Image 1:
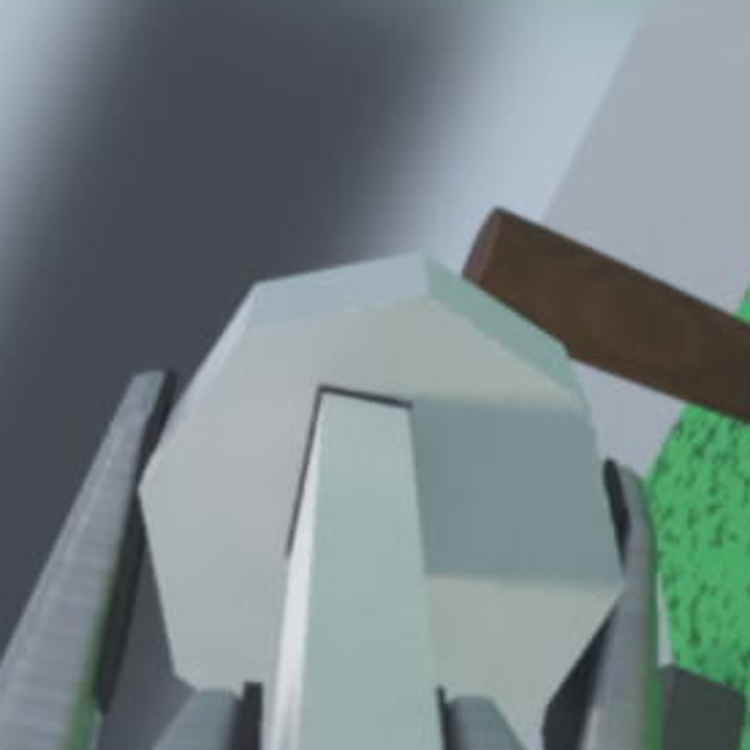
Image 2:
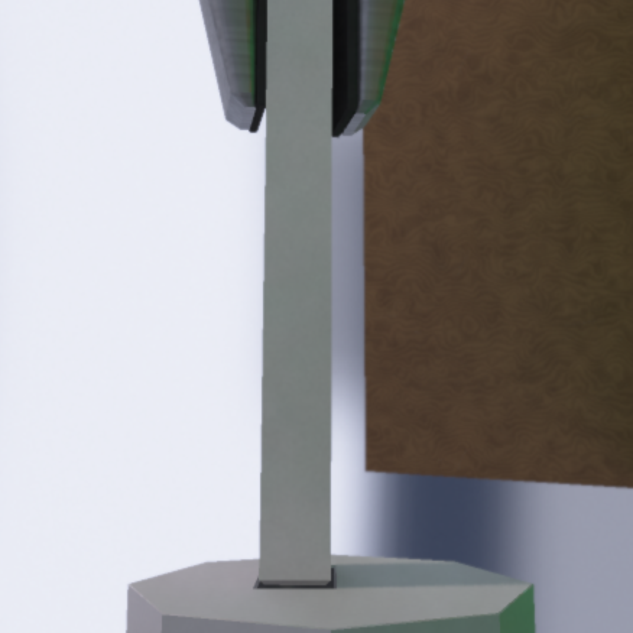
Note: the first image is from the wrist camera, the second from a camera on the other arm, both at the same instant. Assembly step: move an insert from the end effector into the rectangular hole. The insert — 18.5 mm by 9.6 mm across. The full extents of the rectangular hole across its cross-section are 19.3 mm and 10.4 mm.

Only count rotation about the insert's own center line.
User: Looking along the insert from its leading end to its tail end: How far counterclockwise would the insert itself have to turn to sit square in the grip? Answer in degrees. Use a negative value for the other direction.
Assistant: -10.0
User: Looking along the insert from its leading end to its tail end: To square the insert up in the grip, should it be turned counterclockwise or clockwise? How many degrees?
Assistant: 10.0° clockwise
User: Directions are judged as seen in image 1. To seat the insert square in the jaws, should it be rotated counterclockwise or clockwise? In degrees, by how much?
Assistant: 10.0° counterclockwise
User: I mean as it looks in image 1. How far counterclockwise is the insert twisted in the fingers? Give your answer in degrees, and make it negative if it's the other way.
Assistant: -10.0
